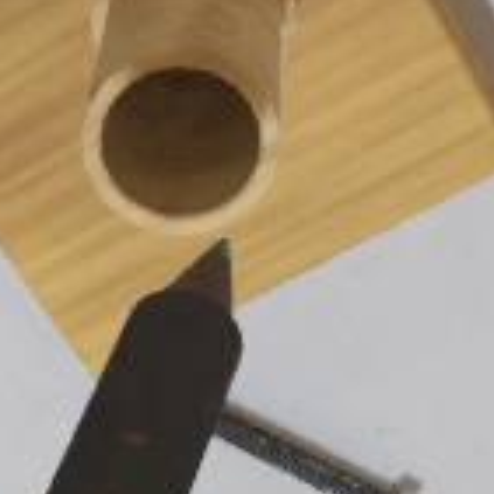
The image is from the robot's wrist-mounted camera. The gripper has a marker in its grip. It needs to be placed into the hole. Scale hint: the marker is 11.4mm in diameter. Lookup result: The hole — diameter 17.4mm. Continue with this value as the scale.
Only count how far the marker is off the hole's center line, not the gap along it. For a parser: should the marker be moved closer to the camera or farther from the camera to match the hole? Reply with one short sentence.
It should be moved closer to the camera.

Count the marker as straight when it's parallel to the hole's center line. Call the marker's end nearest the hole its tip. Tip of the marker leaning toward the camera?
Yes

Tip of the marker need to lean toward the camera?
No

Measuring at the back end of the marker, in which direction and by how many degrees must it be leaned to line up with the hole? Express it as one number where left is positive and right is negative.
-11°

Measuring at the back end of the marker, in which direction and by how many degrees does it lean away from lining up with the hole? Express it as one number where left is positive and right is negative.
+11°

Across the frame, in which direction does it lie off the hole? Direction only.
right
